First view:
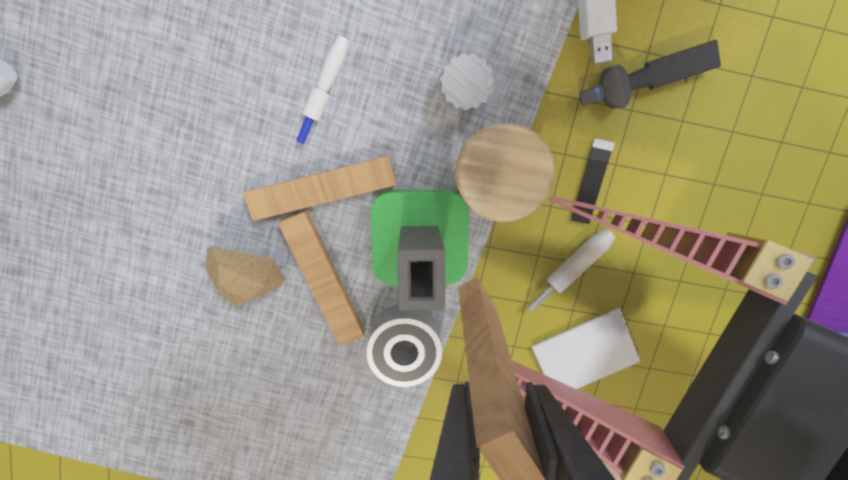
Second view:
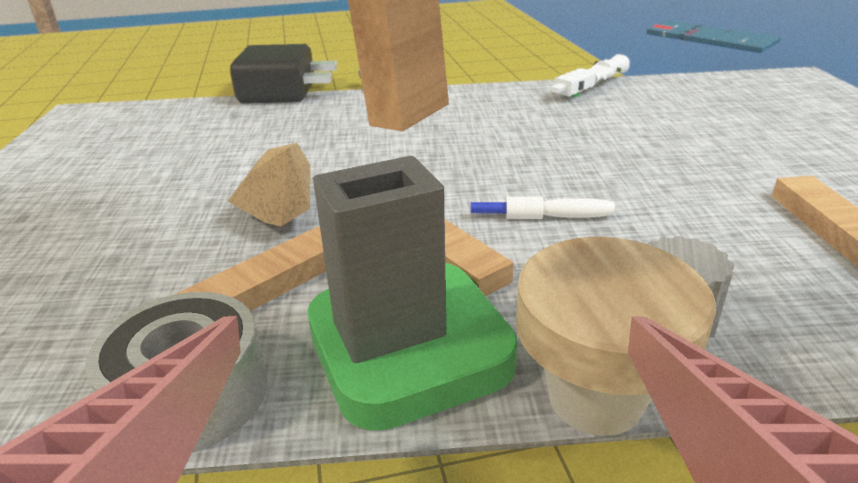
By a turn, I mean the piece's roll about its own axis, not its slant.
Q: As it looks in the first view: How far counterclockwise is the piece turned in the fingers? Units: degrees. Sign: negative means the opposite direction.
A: 30.8
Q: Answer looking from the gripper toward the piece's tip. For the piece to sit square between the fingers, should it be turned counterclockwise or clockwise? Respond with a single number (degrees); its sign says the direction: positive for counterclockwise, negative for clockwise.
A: -30.8
